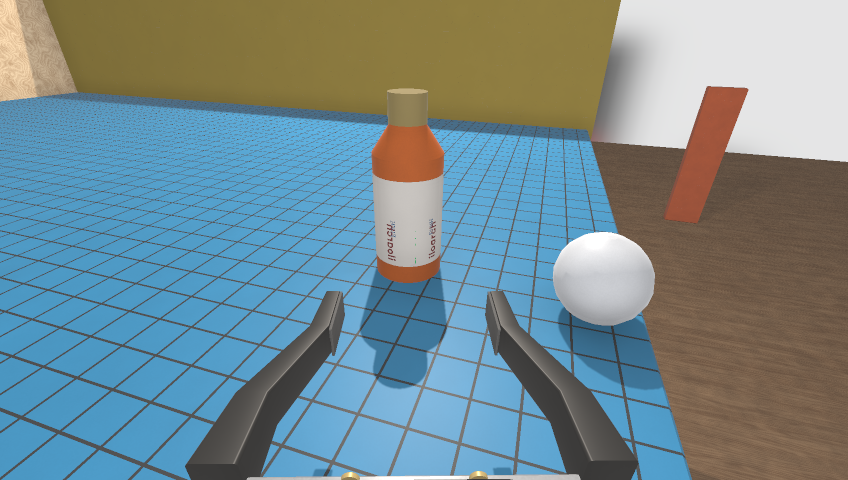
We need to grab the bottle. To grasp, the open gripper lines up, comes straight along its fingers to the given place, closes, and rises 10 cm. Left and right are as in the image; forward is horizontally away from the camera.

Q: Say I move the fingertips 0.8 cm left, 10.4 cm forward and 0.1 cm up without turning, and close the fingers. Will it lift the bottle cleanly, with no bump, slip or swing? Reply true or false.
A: false

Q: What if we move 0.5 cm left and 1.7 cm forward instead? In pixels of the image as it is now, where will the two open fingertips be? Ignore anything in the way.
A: [340, 283] and [471, 283]

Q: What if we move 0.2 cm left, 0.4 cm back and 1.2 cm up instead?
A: [336, 287] and [486, 288]

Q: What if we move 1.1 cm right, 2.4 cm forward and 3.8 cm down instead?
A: [375, 330] and [493, 330]

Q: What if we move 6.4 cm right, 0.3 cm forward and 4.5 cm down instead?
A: [468, 367] and [594, 367]

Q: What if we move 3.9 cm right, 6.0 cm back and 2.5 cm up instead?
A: [425, 356] and [641, 356]

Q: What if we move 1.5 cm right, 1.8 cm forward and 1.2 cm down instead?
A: [379, 300] and [506, 301]

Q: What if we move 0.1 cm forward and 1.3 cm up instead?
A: [342, 280] and [488, 280]

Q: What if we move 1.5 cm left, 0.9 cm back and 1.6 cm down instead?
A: [312, 341] and [455, 341]
